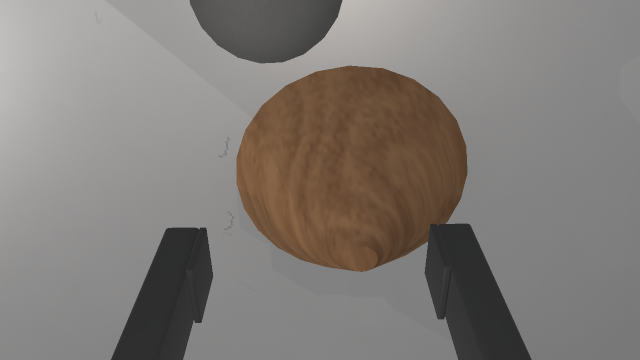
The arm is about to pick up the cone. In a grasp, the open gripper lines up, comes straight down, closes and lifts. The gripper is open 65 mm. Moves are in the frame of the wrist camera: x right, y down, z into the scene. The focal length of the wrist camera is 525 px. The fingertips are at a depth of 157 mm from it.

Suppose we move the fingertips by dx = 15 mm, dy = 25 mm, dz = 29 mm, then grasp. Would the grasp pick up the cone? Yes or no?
No

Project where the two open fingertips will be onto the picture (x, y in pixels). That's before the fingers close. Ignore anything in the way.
(270, 311) and (453, 308)
